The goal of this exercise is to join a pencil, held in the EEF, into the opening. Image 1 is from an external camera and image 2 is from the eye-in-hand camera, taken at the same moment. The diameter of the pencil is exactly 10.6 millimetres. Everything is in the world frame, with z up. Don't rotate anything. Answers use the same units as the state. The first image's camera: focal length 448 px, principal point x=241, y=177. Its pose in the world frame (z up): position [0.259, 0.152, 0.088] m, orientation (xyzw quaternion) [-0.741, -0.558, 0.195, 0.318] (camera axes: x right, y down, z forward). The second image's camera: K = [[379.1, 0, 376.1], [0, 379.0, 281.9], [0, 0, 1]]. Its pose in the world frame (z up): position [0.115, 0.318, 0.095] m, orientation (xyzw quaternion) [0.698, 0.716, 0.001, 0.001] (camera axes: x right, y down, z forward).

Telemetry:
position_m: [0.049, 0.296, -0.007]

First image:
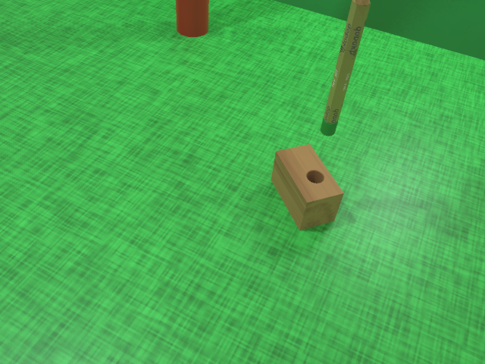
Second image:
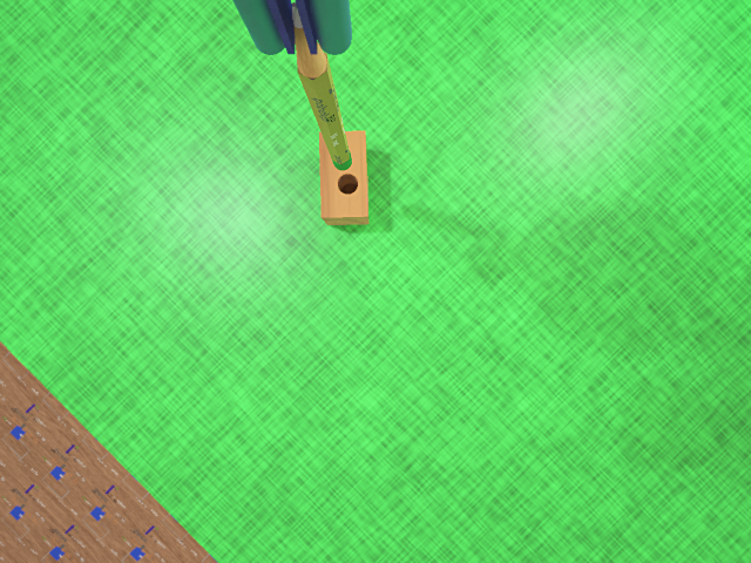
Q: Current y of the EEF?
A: 0.296
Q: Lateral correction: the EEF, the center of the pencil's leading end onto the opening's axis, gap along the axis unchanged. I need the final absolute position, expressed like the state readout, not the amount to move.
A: [0.050, 0.295, -0.007]
